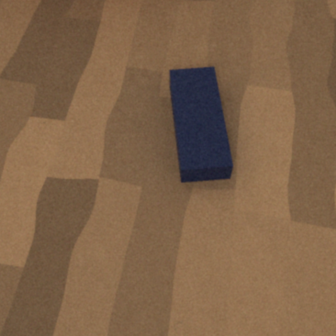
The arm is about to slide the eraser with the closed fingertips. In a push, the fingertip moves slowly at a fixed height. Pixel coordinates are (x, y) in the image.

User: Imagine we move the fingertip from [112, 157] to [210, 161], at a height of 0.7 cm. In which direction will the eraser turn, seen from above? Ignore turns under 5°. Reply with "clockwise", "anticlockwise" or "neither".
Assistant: anticlockwise
